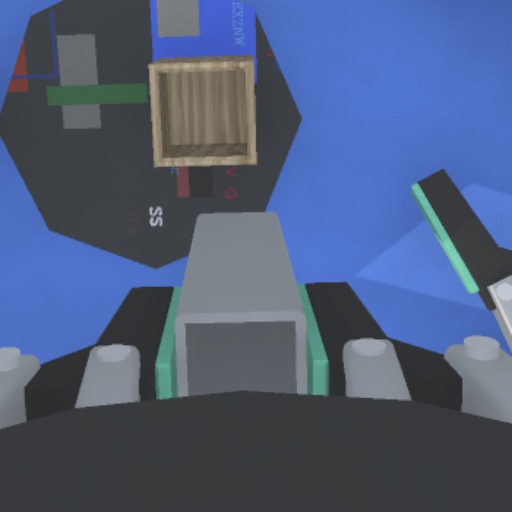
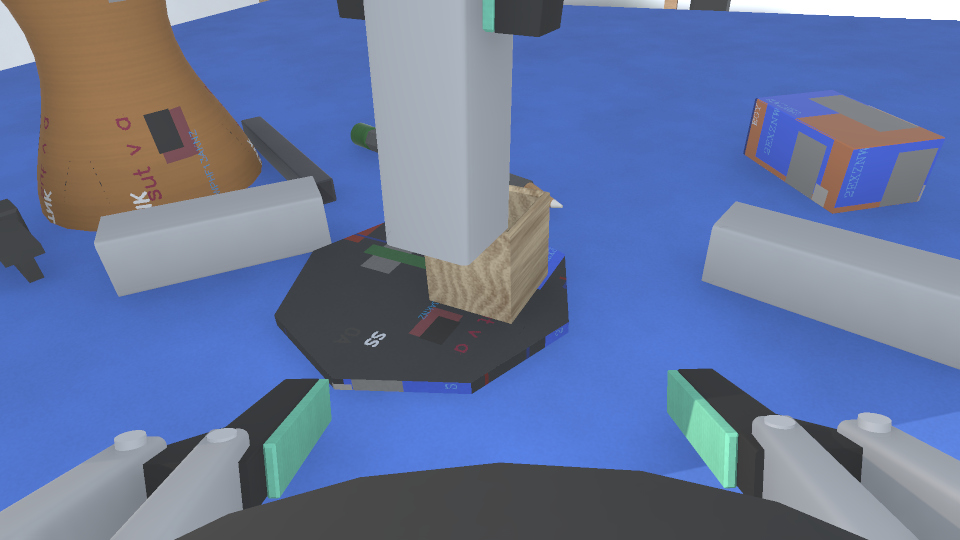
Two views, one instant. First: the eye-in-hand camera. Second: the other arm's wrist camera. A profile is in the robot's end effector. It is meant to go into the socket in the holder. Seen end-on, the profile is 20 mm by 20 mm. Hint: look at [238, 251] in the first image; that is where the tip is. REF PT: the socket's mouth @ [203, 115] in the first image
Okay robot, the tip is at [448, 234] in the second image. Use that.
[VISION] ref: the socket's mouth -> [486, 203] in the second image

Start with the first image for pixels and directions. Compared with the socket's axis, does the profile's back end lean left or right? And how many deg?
1° right
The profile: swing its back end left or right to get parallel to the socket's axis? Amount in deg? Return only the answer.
1° left
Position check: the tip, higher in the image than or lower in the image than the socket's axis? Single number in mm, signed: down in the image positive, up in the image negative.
33
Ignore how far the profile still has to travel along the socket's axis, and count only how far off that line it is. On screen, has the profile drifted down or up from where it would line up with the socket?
Down
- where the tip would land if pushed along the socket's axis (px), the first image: [238, 239]
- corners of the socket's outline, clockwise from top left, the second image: [431, 213], [470, 180], [539, 193], [505, 229]
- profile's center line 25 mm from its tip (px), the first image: [239, 284]
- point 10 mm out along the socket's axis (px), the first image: [200, 120]
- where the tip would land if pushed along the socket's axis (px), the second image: [452, 271]
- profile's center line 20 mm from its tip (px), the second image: [446, 146]
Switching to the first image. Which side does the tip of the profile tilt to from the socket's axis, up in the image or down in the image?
down
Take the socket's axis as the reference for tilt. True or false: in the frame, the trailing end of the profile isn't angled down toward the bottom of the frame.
True
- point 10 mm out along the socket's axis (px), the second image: [485, 169]
